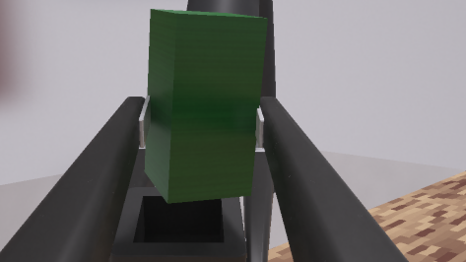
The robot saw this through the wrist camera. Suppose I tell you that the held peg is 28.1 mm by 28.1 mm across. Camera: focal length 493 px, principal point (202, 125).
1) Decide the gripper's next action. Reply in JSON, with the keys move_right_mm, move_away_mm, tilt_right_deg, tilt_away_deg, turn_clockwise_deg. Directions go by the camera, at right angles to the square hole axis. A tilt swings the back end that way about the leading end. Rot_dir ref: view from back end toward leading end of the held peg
{"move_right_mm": -5.2, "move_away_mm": 0.6, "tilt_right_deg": -4, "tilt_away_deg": -7, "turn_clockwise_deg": 20}
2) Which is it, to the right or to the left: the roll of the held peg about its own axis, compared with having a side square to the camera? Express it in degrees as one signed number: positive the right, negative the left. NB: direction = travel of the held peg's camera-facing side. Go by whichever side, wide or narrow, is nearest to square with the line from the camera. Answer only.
+21
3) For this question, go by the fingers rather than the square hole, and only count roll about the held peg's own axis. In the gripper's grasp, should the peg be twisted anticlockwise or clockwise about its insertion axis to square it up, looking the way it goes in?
Clockwise
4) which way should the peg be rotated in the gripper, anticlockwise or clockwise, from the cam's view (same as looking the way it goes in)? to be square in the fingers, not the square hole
clockwise
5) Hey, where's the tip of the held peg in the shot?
(195, 183)
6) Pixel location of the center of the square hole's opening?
(180, 217)
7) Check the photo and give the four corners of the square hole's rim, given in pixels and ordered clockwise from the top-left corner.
(143, 195), (221, 196), (224, 242), (132, 242)
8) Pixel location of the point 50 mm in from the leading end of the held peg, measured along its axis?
(204, 33)
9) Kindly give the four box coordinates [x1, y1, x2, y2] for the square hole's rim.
[132, 195, 224, 242]
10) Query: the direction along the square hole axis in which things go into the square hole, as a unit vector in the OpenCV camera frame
[0.00, 0.93, 0.38]
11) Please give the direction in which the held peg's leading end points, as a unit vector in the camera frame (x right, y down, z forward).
[-0.06, 0.97, 0.25]
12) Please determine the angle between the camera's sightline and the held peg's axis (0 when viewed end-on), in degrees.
69°
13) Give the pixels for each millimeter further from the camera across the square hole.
1.6
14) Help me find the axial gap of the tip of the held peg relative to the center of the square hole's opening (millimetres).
13.9 mm
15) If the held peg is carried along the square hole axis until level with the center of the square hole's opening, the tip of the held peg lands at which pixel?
(195, 218)
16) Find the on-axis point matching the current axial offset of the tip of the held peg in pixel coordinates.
(179, 182)
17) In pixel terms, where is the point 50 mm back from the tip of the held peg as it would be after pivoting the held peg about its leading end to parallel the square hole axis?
(195, 36)
